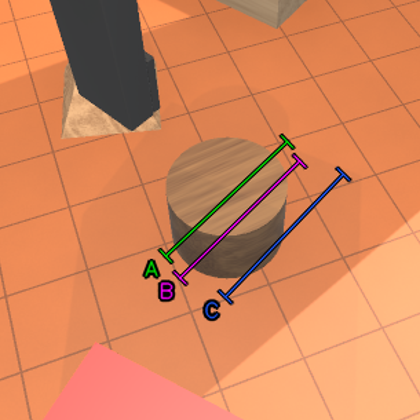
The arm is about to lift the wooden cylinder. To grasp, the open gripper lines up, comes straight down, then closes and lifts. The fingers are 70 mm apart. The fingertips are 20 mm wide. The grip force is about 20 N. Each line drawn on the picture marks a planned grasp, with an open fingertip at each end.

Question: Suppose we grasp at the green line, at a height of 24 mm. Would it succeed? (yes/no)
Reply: yes
